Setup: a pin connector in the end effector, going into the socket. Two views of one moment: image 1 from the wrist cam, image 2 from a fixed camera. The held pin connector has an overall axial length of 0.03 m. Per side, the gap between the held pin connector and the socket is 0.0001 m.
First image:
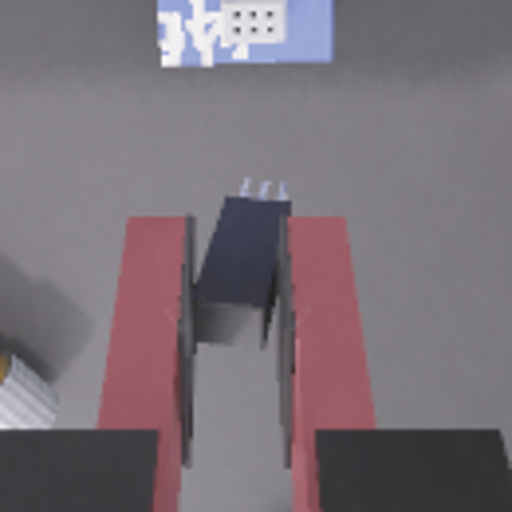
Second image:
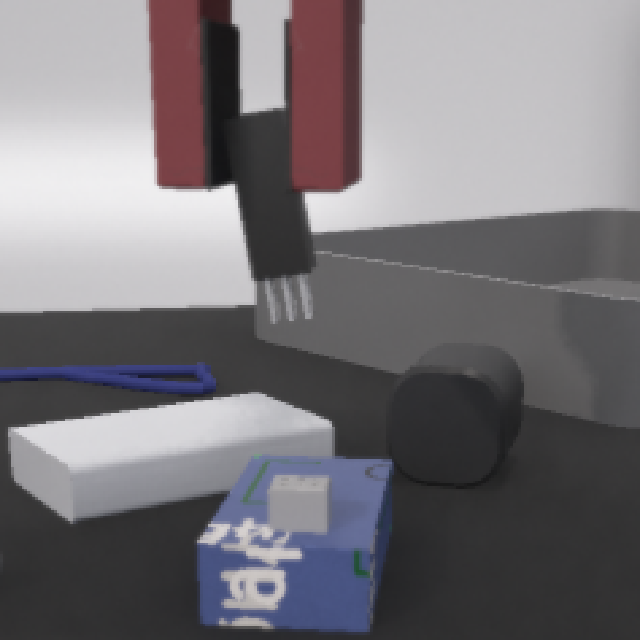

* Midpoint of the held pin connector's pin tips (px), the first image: (266, 190)
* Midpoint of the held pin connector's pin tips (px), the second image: (293, 318)

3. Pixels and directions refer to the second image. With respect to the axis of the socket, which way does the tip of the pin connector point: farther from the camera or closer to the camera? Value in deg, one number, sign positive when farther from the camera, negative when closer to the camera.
-1

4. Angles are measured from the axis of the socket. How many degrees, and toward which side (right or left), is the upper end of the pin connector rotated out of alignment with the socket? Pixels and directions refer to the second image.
10° to the left

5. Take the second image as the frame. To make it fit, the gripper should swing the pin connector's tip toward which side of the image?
Left
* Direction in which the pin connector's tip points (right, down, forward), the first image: [0.17, -0.46, 0.87]

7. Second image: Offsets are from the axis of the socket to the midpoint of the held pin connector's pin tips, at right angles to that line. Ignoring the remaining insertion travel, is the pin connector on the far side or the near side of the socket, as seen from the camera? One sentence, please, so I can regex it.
It is on the near side.

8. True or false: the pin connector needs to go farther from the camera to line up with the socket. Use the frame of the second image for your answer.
True
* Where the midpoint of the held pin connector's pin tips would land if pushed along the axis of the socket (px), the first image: (261, 92)
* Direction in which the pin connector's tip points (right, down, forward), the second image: [0.16, 0.94, 0.31]
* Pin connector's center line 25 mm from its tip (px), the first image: (234, 302)
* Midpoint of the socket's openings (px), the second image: (300, 481)

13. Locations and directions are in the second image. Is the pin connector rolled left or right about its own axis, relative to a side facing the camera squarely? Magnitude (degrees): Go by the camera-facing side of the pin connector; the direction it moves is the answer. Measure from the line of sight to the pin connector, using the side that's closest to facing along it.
Can't tell exactly from this view: somewhere between 18° left and 15° right. I'd look again from closer, or from another side.
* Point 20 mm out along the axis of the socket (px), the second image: (299, 363)
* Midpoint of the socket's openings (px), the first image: (253, 22)
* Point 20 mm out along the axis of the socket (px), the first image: (255, 81)
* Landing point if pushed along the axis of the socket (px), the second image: (295, 505)
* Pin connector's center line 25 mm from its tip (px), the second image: (261, 145)
